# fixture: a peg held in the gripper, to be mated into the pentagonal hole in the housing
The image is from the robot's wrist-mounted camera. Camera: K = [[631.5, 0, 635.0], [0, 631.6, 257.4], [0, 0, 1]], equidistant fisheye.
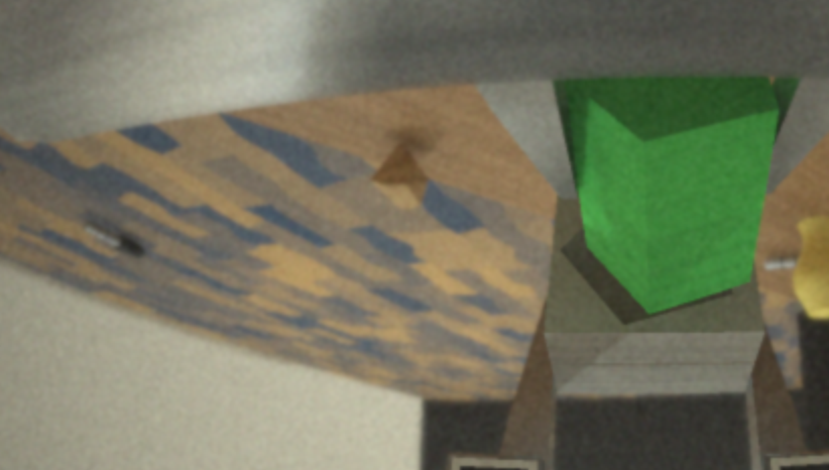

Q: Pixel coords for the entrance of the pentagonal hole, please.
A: x=652, y=249
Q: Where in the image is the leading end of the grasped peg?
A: x=673, y=243
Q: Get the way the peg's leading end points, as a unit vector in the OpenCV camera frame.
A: [0.04, 0.61, 0.79]
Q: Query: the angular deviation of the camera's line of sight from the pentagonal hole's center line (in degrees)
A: 39°
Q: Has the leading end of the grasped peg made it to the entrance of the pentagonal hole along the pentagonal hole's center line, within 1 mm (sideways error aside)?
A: No
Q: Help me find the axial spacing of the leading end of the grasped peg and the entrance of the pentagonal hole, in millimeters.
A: 6.7 mm
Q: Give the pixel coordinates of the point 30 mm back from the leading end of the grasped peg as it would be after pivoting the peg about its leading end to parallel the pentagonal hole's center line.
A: x=684, y=99
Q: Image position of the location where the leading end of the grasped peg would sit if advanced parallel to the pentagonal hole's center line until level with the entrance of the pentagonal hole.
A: x=671, y=267
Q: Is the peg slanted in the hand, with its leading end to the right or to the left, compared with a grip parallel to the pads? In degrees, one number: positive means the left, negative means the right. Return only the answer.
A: -1
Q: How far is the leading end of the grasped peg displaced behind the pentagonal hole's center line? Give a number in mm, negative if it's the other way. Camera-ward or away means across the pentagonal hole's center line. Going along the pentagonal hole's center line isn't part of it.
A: -3.7
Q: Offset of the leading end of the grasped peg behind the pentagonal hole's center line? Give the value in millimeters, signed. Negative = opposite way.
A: -3.7
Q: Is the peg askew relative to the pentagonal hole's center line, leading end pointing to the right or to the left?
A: Right
